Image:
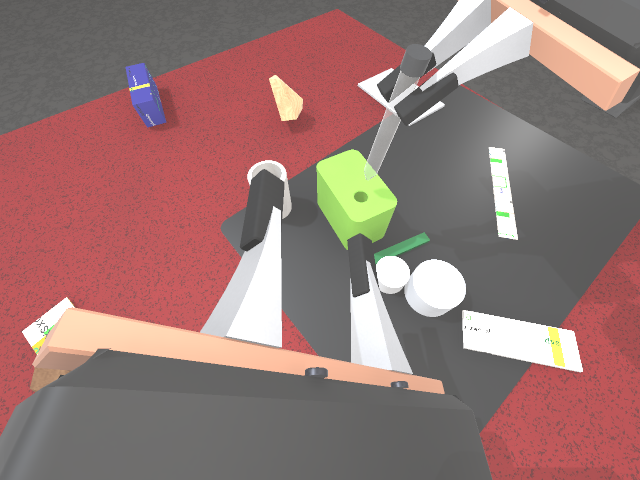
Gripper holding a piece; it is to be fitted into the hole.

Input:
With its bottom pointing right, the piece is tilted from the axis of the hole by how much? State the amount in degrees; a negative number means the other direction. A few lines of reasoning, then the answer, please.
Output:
Bottom at (367, 179)
50 mm back along its center line: (389, 123)
If it were straight, that would be at (380, 120)
The difference has a component of 10.3 px right
At about 1.78 px/mm, that's 10.3 / 1.78 = 5.8 mm
Its back end leans asin(5.8 / 50) = 7° that way, so its bottom points left
Final answer: -7
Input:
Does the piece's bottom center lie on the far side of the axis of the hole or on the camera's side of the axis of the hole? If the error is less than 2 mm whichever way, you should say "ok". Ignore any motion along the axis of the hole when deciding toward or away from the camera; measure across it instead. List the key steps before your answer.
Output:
Bottom at (367, 179), hole at (361, 196)
Gap along the axis ≈ 12.0 mm
Pushed straight in, it lands at (365, 189)
Its miss has a component of 7.3 px away from the camera
Scale that way ≈ 1.04 px/mm
Offset = 7.3 / 1.04 = 7.0 mm
Final answer: far side
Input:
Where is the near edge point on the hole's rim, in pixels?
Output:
(360, 201)
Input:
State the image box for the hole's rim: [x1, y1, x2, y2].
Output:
[354, 190, 368, 201]
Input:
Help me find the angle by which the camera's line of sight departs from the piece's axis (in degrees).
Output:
41
